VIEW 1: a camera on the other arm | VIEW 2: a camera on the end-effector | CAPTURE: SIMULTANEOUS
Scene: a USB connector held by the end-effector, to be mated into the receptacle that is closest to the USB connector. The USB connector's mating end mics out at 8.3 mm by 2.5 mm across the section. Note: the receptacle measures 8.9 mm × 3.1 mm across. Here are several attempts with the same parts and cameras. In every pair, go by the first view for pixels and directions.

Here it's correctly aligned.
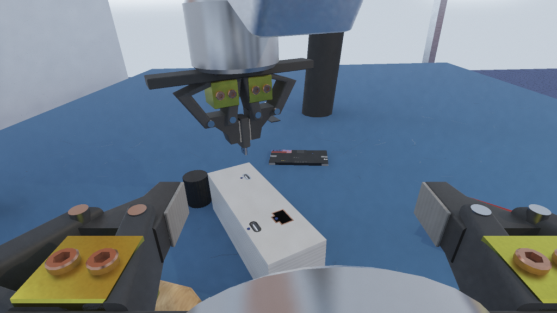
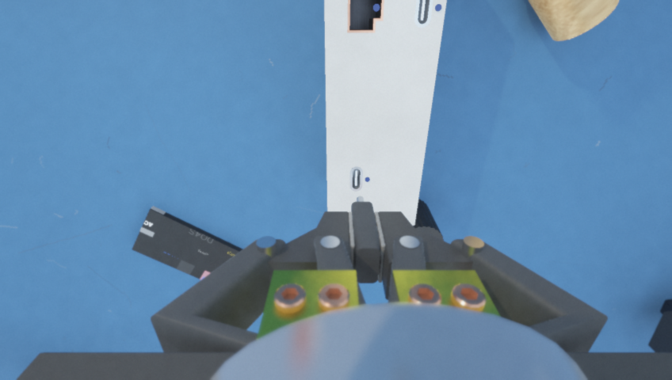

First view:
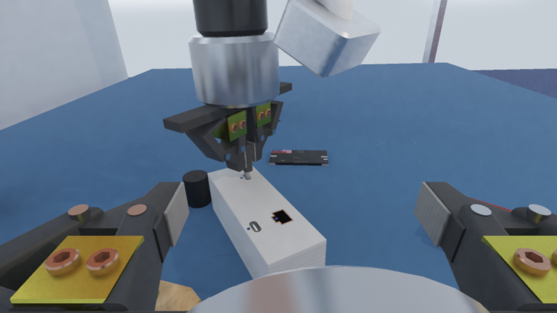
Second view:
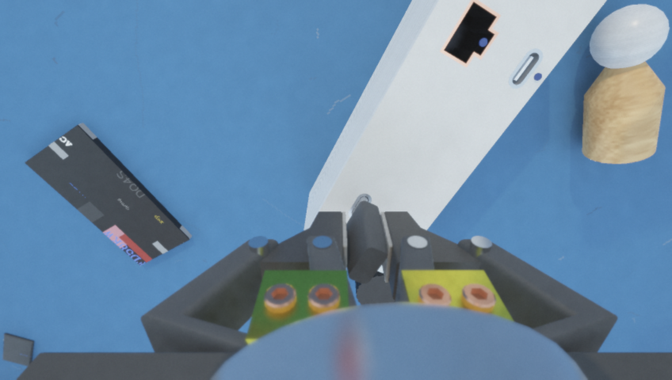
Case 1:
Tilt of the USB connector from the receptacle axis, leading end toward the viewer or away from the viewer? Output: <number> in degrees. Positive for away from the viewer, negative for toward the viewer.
0.3
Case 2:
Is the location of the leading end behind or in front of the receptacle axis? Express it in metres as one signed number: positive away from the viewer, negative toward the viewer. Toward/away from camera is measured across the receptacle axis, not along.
0.0000
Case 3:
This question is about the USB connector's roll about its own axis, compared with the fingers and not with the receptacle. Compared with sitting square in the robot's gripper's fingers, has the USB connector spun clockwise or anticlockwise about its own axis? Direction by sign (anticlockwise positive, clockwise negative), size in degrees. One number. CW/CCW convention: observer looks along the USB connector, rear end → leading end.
-26.9

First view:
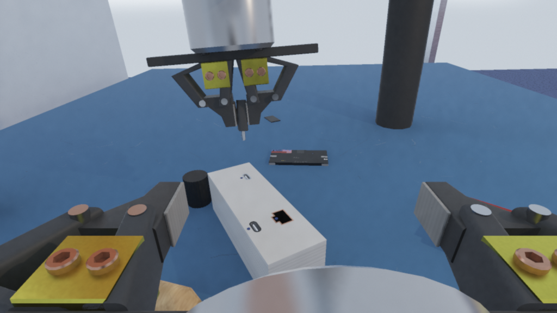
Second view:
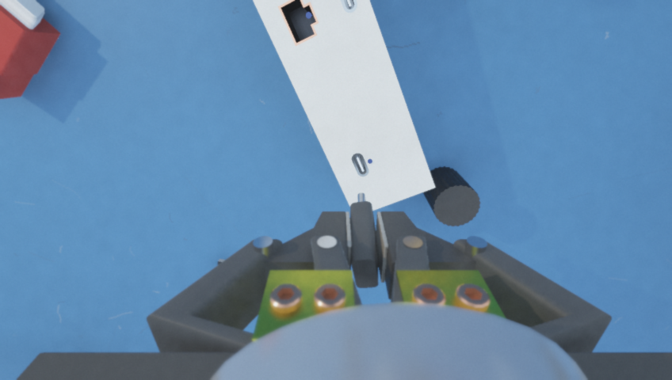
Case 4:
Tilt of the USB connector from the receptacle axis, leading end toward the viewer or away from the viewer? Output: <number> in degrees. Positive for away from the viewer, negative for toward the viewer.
-14.7
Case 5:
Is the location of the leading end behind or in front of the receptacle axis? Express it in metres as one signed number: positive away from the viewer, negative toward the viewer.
0.0027
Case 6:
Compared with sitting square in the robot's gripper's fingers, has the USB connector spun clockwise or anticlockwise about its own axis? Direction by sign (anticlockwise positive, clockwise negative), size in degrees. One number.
10.5

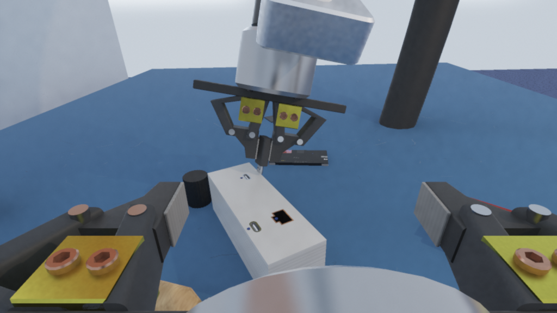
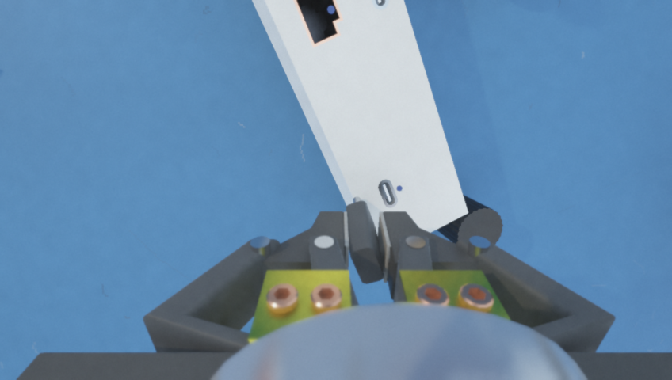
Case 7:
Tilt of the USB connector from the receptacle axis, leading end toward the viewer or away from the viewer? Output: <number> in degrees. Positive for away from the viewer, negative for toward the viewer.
-11.2
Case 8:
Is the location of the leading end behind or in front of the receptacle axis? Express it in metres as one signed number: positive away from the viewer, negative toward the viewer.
0.0029
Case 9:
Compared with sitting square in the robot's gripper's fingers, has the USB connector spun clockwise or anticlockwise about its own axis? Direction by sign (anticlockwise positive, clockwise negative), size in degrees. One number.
20.4

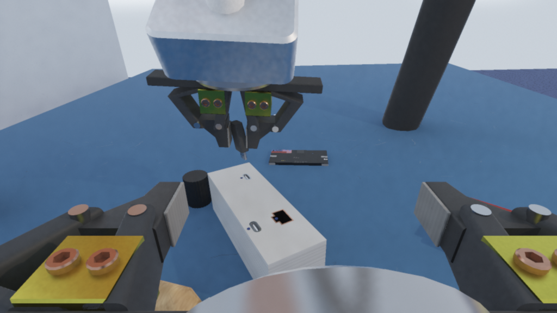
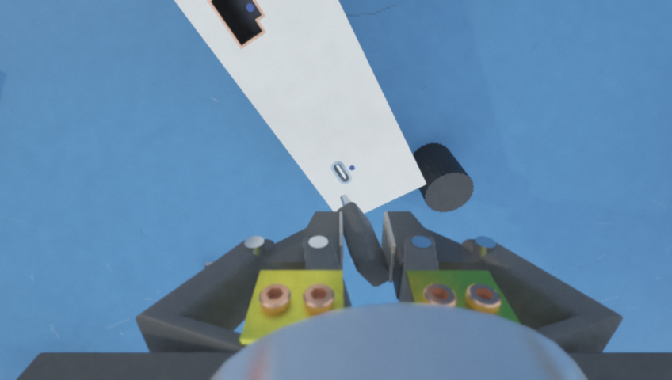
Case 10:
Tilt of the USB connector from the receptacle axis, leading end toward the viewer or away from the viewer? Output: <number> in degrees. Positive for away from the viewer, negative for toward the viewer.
-3.5
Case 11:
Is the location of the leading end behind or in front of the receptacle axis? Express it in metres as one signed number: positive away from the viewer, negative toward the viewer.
0.0018
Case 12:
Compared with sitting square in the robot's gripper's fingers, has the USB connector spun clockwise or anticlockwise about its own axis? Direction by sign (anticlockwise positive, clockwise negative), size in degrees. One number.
31.4

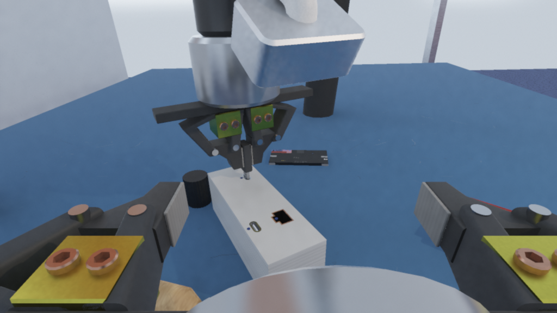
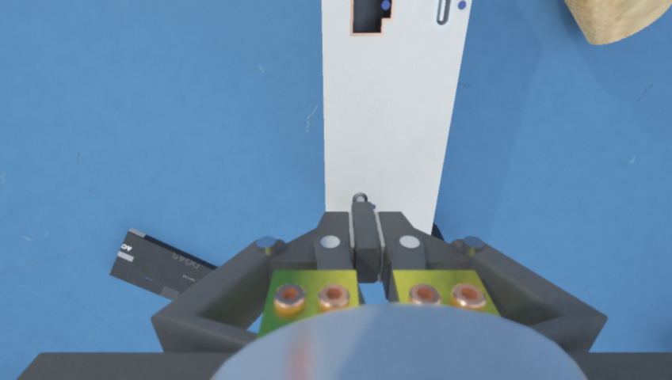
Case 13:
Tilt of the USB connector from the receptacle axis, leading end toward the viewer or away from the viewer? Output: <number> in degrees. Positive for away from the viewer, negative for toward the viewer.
0.0
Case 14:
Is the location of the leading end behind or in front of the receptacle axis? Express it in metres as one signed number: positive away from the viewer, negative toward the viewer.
-0.0001
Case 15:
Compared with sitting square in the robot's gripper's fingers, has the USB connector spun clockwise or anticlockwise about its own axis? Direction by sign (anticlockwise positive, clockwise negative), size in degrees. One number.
0.0
